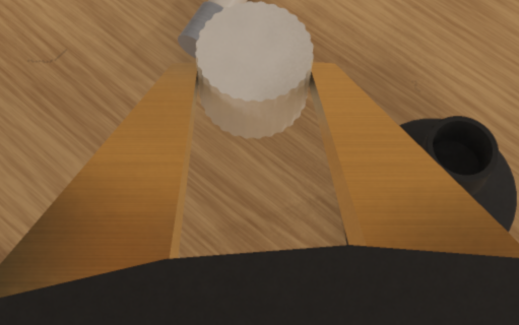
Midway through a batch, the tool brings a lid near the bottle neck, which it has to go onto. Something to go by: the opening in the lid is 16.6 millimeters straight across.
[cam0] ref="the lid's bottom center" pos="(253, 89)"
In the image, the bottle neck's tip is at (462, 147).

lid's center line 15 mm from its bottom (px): (254, 51)
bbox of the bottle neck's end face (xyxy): [426, 115, 499, 181]
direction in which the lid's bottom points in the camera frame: [0.00, 0.50, 0.86]
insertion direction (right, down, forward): [0.01, 0.49, 0.87]
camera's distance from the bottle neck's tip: 17.6 cm
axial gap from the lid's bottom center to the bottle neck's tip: 10.3 mm
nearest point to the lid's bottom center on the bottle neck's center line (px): (474, 126)
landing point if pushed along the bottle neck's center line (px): (252, 112)
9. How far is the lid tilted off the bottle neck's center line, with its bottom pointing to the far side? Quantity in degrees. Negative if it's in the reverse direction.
-1
